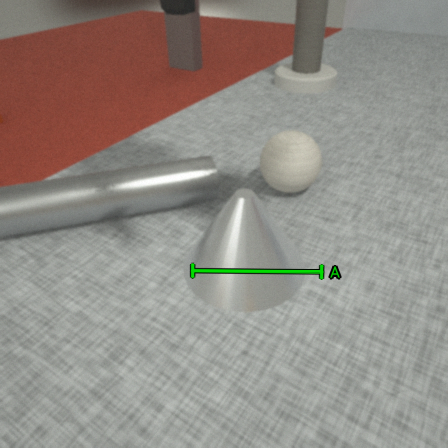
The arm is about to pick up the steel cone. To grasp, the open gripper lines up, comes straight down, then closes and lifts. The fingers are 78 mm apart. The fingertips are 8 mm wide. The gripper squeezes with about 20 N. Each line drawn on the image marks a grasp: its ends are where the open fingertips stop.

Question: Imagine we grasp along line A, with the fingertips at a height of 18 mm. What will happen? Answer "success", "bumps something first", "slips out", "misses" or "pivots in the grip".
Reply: slips out
